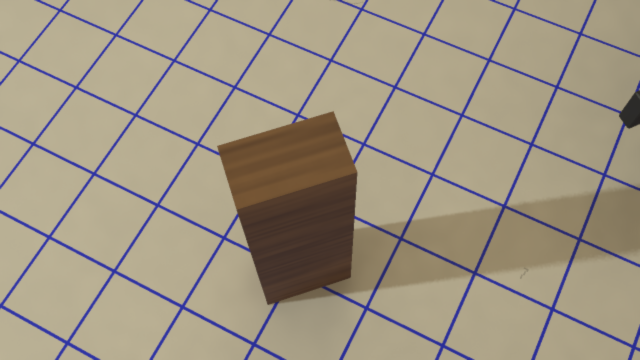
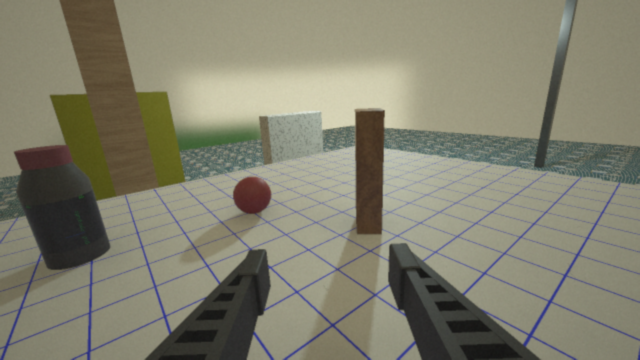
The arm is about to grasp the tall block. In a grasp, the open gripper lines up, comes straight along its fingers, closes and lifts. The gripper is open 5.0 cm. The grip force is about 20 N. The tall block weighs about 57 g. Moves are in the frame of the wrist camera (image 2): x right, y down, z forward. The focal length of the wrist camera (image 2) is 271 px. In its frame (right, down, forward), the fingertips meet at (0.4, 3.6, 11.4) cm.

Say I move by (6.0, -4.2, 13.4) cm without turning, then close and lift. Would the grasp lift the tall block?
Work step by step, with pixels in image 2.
Open fingertips: (362, 174) and (417, 171)
Their height above the table: 5.2 cm
Way in: a finger hits the tall block at (364, 170).
Answer: No.

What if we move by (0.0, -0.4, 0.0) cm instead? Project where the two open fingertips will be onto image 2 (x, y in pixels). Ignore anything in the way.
(269, 259) and (388, 254)

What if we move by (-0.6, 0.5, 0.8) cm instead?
(258, 273) and (369, 269)
